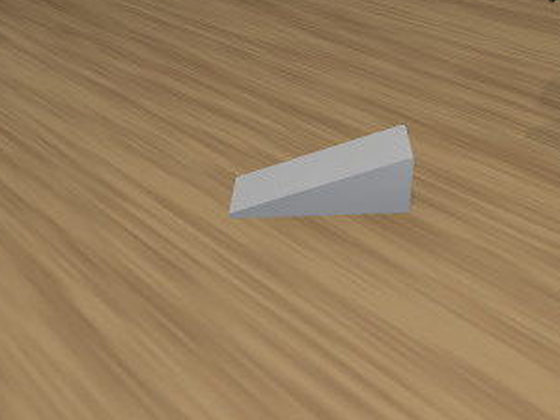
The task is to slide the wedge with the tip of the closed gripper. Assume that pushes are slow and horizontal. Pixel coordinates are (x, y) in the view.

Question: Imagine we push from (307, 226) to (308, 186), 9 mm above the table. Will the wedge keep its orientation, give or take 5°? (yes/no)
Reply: no
